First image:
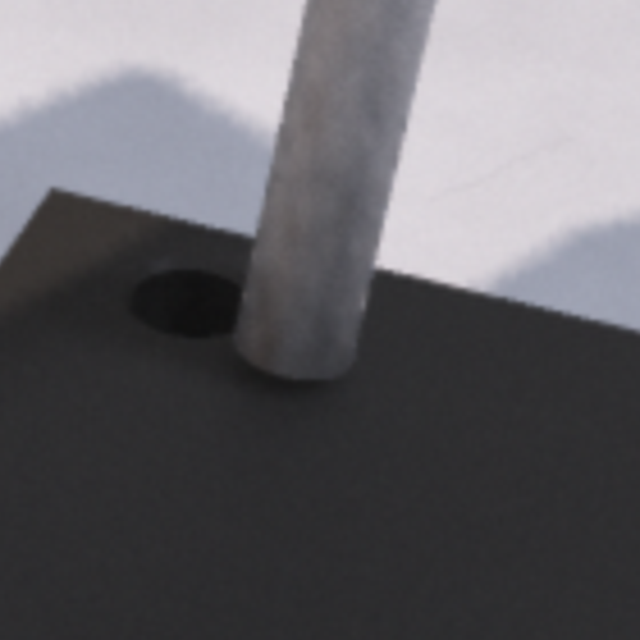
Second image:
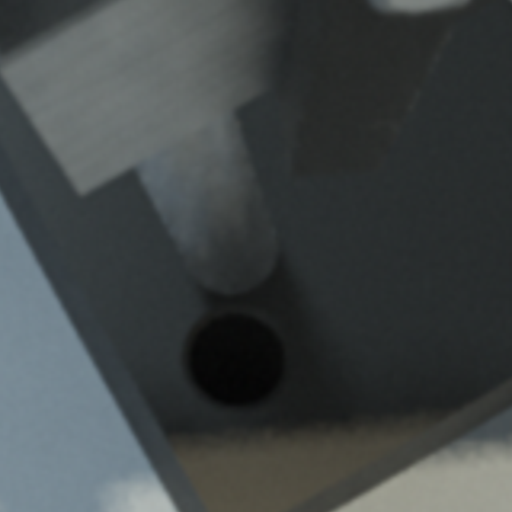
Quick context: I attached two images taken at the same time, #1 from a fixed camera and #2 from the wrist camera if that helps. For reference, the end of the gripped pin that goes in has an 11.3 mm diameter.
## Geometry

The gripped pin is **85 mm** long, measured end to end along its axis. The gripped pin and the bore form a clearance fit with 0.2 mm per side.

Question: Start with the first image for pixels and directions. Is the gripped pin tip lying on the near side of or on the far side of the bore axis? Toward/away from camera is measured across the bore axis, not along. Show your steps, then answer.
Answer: The first image: tip at (292, 350), bore at (191, 296)
The second image: tip at (231, 249), bore at (237, 357)
Let g be the gap along the axis, d the offset away from the first image's camera, and s the offset to the right in the first image
s ≈ 10.0 mm
In the first image it looks -4.2 mm out along the axis: 0.82 g + 0.58 d - 0.01 s = -4.2
In the second image it looks 12.8 mm out along the axis: 0.27 g - 0.79 d + 0.54 s = 12.8
Solving: g = 1.3 mm, d = -8.9 mm
Answer: Near side
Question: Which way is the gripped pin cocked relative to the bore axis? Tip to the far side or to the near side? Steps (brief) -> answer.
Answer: Tip at (292, 350)
30 mm back along its center line: (357, 59)
If it were straight, that would be at (320, 77)
The difference has a component of 26.2 px to the far side
At about 5.79 px/mm, that's 26.2 / 5.79 = 4.5 mm
Its upper end leans asin(4.5 / 30) = 9° that way, so its tip points to the near side
Answer: Near side
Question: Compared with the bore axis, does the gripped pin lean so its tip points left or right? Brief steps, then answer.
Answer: Tip at (292, 350)
30 mm back along its center line: (357, 59)
If it were straight, that would be at (320, 77)
The difference has a component of 36.1 px right
At about 11.19 px/mm, that's 36.1 / 11.19 = 3.2 mm
Its upper end leans asin(3.2 / 30) = 6° that way, so its tip points left
Answer: Left
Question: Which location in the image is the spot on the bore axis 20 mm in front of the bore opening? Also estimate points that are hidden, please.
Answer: (205, 120)
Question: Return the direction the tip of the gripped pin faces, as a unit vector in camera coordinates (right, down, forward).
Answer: [-0.19, 0.89, 0.41]
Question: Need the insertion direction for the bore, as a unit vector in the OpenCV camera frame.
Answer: [-0.08, 0.83, 0.55]
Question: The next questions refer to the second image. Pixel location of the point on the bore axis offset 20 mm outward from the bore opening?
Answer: (247, 307)
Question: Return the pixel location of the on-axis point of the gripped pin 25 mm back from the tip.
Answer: (200, 177)
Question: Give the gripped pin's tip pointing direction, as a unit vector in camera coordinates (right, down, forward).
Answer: [0.18, 0.43, 0.88]
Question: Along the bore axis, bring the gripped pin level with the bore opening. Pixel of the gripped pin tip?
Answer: (231, 252)
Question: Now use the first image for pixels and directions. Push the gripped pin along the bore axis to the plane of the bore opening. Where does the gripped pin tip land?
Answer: (291, 360)
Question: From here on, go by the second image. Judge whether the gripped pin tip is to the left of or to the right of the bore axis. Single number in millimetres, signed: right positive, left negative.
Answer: -2.9
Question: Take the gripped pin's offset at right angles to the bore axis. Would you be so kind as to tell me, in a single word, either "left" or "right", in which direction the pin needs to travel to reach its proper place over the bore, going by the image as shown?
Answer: right
